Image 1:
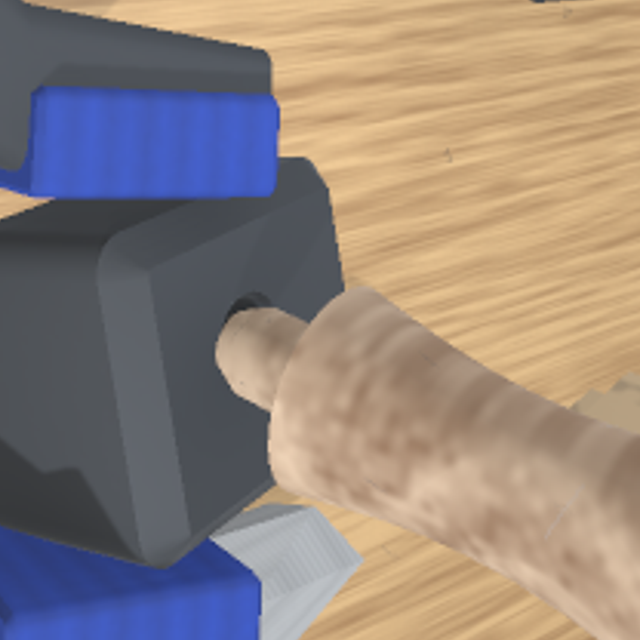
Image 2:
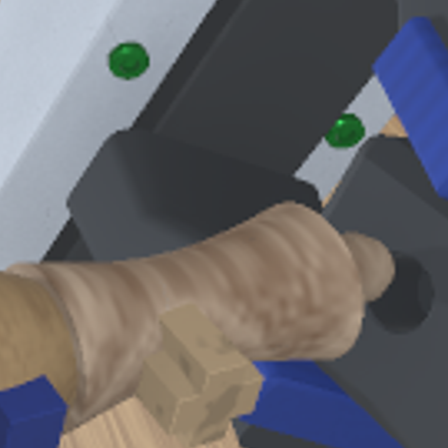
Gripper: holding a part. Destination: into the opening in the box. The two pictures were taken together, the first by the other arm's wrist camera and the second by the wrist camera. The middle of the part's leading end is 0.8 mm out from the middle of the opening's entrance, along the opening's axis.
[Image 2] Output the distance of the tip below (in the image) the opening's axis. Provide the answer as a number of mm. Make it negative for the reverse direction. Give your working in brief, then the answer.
Tip at (375, 262), opening at (396, 292)
Gap along the axis ≈ 0.8 mm
Pushed straight in, it lands at (381, 262)
Its miss has a component of 29.3 px up in the image
Scale that way ≈ 12.15 px/mm
Offset = 29.3 / 12.15 = 2.4 mm
Final answer: -2.4

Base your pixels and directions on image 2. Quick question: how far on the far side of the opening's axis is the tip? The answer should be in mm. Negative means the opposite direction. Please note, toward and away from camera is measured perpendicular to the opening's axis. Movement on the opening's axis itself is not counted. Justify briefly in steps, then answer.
Image 2: tip at (375, 262), opening at (396, 292)
Image 1: tip at (235, 340), opening at (251, 344)
Let g be the gap along the axis, d the offset away from image 2's camera, and s the offset downward in image 2
s ≈ -2.4 mm
In image 2 it looks 1.4 mm out along the axis: 0.56 g + 0.83 d + 0.01 s = 1.4
In image 1 it looks -1.0 mm out along the axis: 0.8 g - 0.31 d + 0.52 s = -1.0
Solving: g = 0.8 mm, d = 1.2 mm
Final answer: 1.2

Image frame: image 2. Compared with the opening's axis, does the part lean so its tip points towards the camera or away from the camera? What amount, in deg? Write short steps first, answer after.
Tip at (375, 262)
30 mm back along its center line: (74, 338)
If it were straight, that would be at (122, 253)
The difference has a component of 62.3 px away from the camera
At about 9.66 px/mm, that's 62.3 / 9.66 = 6.4 mm
Its back end leans asin(6.4 / 30) = 12° that way, so its tip points towards the camera
Final answer: Towards, 12°

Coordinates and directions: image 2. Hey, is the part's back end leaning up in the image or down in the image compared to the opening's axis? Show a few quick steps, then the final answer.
Tip at (375, 262)
30 mm back along its center line: (74, 338)
If it were straight, that would be at (122, 253)
The difference has a component of 88.4 px down in the image
At about 13.75 px/mm, that's 88.4 / 13.75 = 6.4 mm
Its back end leans asin(6.4 / 30) = 12° that way, so its tip points up in the image
Final answer: Down
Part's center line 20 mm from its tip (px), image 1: (517, 480)
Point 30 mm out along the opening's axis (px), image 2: (142, 287)
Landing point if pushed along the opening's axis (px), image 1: (226, 339)

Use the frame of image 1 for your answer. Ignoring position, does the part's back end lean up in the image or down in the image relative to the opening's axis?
Down
